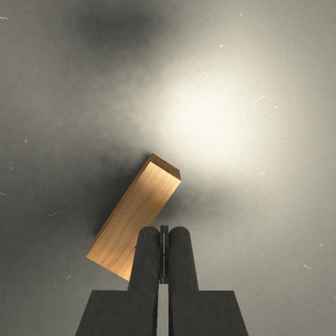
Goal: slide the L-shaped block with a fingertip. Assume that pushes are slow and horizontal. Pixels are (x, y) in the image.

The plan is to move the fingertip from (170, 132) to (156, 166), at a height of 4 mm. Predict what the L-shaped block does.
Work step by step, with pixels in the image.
In the image, it goes mostly down.
The center of mass is at (135, 221). Projected to the push's height, it's at (136, 216).
The push's line passes through the center of mass.
Pushing down, through the center of mass, slides it with almost no turn.
Answer: It slides along with almost no turn.
